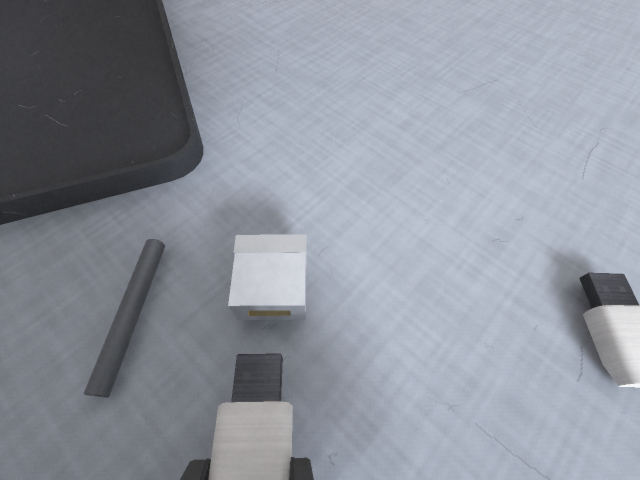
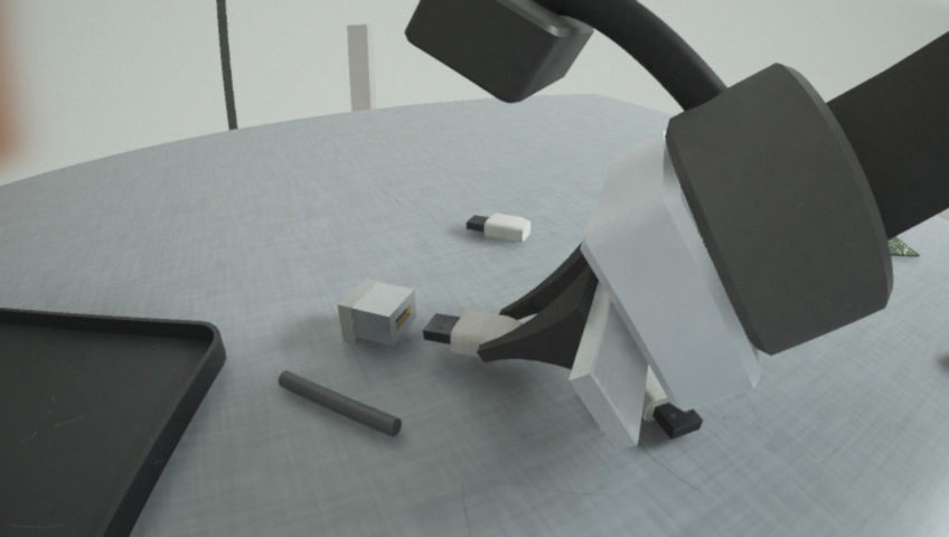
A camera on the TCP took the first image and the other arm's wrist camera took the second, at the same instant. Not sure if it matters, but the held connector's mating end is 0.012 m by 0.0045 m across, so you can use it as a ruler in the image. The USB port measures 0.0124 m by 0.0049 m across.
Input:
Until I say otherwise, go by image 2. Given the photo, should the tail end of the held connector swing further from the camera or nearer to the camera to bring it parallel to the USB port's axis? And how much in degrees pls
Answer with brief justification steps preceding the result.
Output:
Leading end at (429, 326)
20 mm back along its center line: (480, 334)
If it were straight, that would be at (480, 337)
The difference has a component of 0.5 px nearer to the camera
At about 0.75 px/mm, that's 0.5 / 0.75 = 0.7 mm
Its tail end leans asin(0.7 / 20) = 2° that way, so its leading end points further from the camera
Final answer: 2 degrees further
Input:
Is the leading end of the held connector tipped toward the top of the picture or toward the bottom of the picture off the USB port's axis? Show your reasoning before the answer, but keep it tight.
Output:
Leading end at (429, 326)
20 mm back along its center line: (480, 334)
If it were straight, that would be at (480, 337)
The difference has a component of 2.7 px toward the top of the picture
At about 2.77 px/mm, that's 2.7 / 2.77 = 1.0 mm
Its tail end leans asin(1.0 / 20) = 3° that way, so its leading end points toward the bottom of the picture
Final answer: Down
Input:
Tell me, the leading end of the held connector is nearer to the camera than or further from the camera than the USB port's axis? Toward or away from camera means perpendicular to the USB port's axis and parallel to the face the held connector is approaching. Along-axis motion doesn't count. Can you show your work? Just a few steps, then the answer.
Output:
Image 2: leading end at (429, 326), USB port at (403, 317)
Image 1: leading end at (260, 355), USB port at (269, 313)
Let g be the gap along the axis, d the offset away from image 2's camera, and s the offset downward in image 2
s ≈ 1.1 mm
In image 2 it looks 10.3 mm out along the axis: 0.91 g + 0.41 d = 10.3
In image 1 it looks -1.7 mm across the axis (right is positive): 0.87 d - 0.5 s = -1.7
Solving: g = 11.9 mm, d = -1.3 mm
Final answer: Nearer
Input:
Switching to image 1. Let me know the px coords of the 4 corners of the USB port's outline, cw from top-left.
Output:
(246, 310), (290, 310), (290, 315), (249, 315)
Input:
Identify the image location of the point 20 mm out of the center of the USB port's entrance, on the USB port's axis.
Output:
(264, 388)
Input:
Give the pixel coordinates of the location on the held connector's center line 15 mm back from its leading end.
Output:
(255, 418)
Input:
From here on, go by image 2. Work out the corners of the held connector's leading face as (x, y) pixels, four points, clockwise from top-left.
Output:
(435, 312), (436, 322), (423, 340), (422, 330)
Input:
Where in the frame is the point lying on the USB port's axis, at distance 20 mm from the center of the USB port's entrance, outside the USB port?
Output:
(451, 327)
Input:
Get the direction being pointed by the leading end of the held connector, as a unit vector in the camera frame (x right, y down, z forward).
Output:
[-0.94, -0.11, 0.33]
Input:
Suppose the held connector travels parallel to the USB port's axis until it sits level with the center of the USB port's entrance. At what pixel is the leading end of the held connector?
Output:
(401, 319)
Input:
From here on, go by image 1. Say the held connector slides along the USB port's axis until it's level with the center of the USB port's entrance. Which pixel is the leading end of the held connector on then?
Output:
(263, 313)
